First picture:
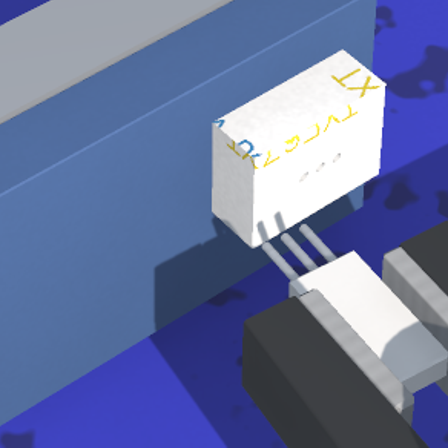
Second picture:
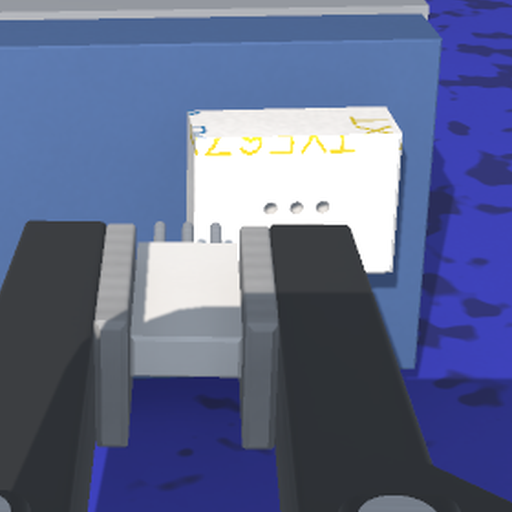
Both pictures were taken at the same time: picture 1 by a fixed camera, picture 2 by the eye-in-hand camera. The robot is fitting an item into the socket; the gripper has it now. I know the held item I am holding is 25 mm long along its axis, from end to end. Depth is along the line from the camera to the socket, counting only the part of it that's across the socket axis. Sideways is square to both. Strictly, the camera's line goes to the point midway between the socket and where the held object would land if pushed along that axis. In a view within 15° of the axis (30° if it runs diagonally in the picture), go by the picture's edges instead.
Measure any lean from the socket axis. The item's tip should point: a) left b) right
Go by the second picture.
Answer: a
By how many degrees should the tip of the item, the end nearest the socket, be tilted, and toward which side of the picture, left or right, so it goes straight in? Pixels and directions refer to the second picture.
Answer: 6° to the left
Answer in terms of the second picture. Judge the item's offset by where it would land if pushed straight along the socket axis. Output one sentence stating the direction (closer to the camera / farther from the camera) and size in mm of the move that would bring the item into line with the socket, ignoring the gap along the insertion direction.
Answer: Move it 4.7 mm farther from the camera.
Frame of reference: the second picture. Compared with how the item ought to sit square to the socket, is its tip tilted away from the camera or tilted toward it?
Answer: Away from the camera
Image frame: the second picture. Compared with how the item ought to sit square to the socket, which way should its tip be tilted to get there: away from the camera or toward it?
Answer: Toward it
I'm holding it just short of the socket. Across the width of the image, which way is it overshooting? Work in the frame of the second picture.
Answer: To the left.
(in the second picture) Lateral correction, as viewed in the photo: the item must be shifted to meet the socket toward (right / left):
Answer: Right
